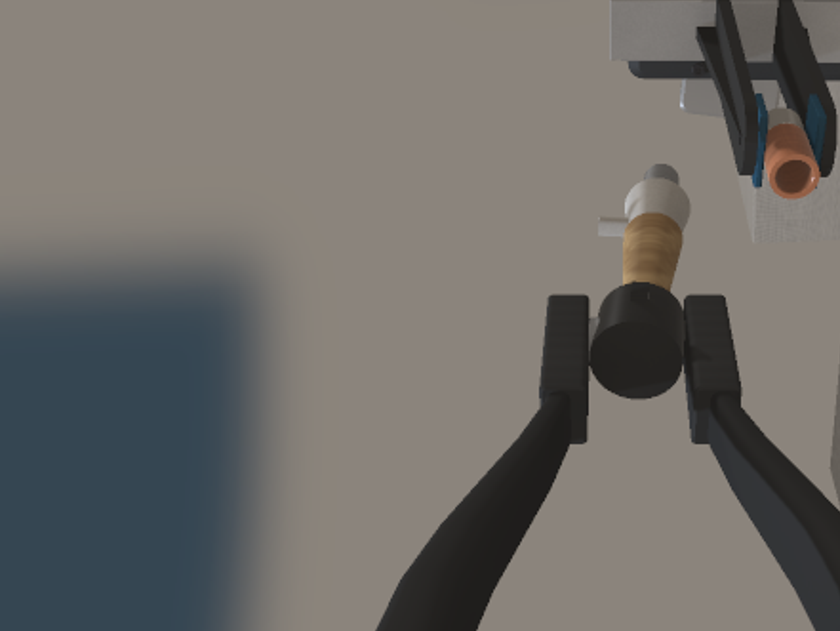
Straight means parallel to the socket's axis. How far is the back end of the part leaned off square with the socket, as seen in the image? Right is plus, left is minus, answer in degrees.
-3.2°

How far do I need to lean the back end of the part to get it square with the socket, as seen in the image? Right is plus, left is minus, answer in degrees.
3.2°

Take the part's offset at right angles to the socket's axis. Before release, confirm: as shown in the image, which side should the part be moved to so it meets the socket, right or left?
Right

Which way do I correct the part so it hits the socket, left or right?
right

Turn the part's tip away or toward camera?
toward
